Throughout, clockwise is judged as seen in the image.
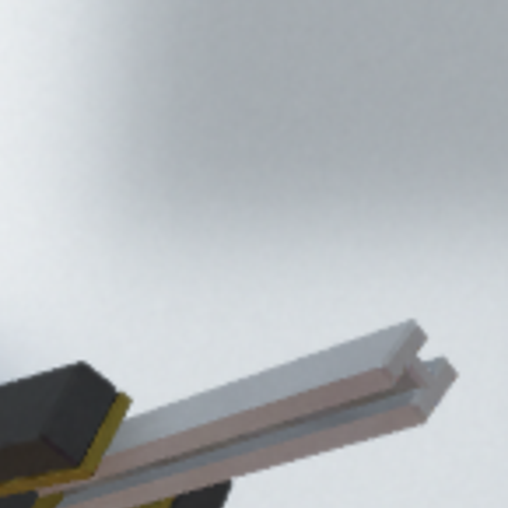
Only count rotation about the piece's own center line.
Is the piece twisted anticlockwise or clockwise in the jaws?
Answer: Clockwise
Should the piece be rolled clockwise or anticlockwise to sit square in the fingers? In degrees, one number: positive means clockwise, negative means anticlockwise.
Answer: -13
